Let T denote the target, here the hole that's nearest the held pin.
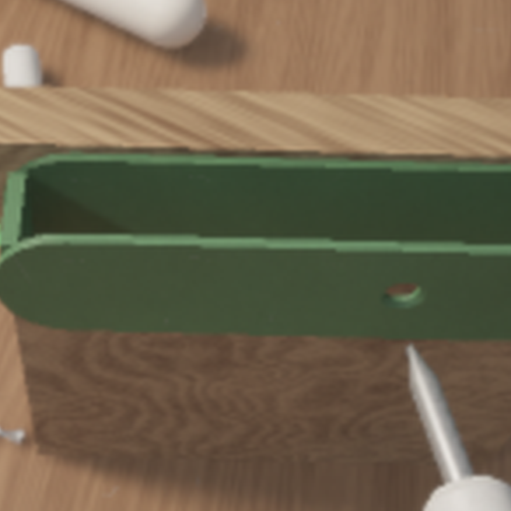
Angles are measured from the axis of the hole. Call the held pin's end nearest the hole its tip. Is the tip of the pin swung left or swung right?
It's swung left.
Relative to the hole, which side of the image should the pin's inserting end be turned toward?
Right
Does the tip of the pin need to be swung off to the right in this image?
Yes.
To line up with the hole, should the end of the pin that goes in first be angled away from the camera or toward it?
away
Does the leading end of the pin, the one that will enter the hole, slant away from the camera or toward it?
toward
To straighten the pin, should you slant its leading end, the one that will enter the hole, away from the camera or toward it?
away
